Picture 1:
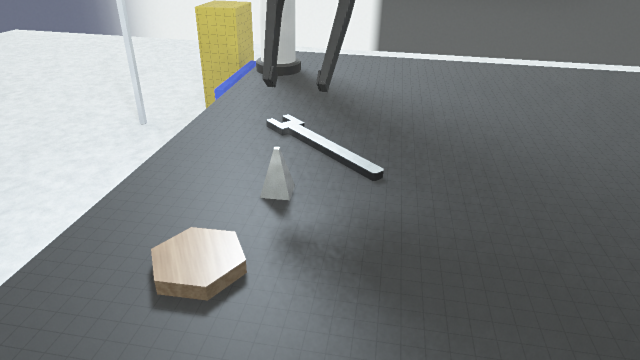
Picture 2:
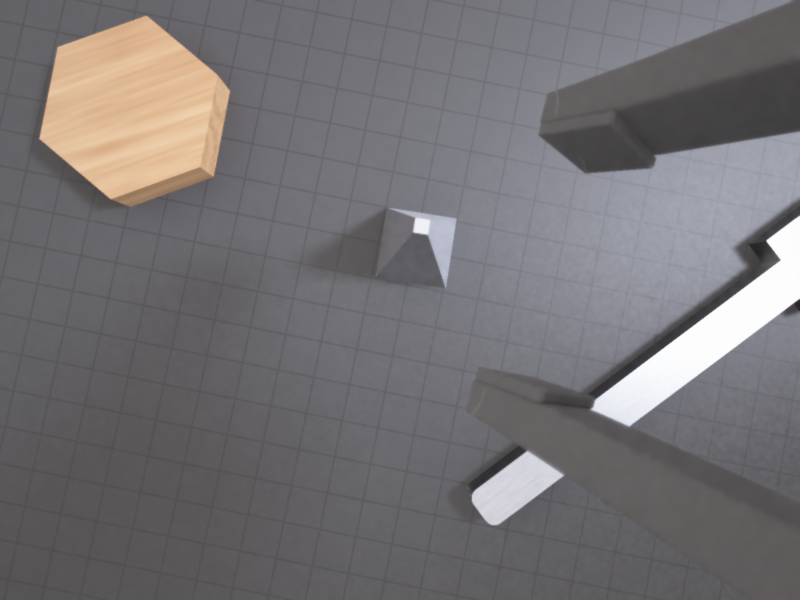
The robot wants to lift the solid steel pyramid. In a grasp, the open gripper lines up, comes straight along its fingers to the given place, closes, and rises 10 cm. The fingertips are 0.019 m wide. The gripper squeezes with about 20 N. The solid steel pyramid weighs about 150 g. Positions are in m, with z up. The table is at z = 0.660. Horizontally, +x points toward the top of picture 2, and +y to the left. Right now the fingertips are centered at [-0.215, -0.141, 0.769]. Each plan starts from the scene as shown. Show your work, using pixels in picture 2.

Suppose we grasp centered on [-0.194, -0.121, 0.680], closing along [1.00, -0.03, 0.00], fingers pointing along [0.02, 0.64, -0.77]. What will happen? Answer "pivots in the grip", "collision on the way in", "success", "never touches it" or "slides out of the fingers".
Open fingertips: [415, 292] and [418, 180]
Their height above the table: 0.020 m
Way in: clear.
The fingers overlap it by 0.020 m from their tips.
Width at the pads: 0.023 m
Once gripped, the pads press on it about 15° from head-on.
Weight: about 150 g
Center of mass: [417, 242]
The pads can hold that.
Answer: success

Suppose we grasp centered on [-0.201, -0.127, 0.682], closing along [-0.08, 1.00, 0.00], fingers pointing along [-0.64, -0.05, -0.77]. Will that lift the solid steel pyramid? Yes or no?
Open fingertips: [375, 255] and [488, 247]
Their height above the table: 0.022 m
Way in: clear.
The fingers overlap it by 0.025 m from their tips.
Width at the pads: 0.023 m
Once gripped, the pads press on it about 20° from head-on.
Weight: about 150 g
Center of mass: [417, 242]
The pads can hold that.
Answer: Yes

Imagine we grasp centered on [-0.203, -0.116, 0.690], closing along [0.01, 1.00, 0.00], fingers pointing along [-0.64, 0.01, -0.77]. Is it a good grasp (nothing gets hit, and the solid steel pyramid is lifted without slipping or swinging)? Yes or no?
Open fingertips: [345, 253] and [464, 255]
Their height above the table: 0.030 m
Way in: clear.
The fingers overlap it by 0.022 m from their tips.
Width at the pads: 0.019 m
Once gripped, the pads press on it about 15° from head-on.
Weight: about 150 g
Center of mass: [417, 242]
The pads can hold that.
Answer: Yes
